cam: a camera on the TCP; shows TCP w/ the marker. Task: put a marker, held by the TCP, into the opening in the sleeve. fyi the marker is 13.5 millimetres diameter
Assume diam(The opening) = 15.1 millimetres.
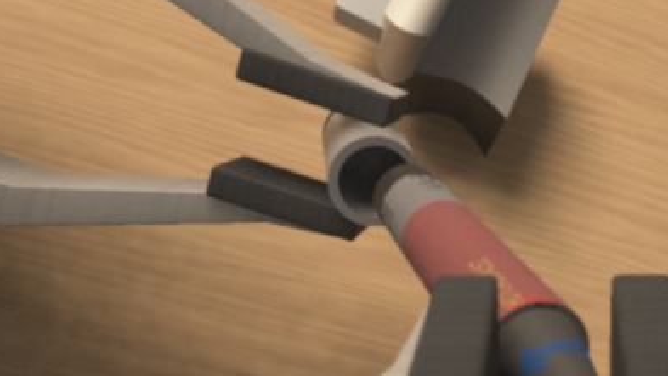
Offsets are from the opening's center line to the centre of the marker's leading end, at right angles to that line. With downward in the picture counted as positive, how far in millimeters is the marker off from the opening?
+0.6 mm

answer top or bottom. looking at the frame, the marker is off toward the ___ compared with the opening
bottom

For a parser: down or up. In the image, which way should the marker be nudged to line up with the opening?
up

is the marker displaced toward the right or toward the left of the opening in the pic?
toward the right

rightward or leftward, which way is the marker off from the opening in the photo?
rightward

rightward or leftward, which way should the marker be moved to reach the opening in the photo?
leftward

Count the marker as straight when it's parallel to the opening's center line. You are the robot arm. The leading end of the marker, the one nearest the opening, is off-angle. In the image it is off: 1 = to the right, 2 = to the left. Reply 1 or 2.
2

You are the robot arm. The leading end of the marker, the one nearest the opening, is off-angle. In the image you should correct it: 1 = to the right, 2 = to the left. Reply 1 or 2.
1

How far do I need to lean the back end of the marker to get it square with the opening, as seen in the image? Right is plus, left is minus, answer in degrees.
-5°
